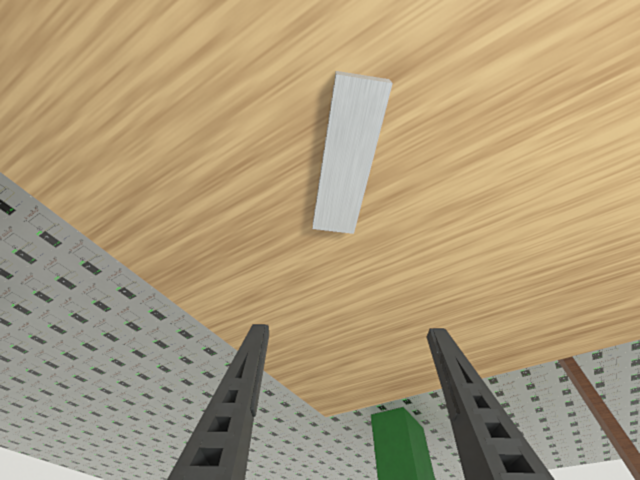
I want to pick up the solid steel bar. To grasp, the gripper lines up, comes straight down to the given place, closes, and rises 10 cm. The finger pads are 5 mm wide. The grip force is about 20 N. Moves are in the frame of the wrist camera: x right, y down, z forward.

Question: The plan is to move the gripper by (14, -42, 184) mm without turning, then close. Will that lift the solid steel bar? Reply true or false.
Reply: false

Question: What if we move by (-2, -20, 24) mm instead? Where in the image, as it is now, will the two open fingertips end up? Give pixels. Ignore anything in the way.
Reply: (274, 260) and (401, 263)

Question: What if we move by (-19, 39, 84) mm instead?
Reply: (261, 354) and (347, 356)
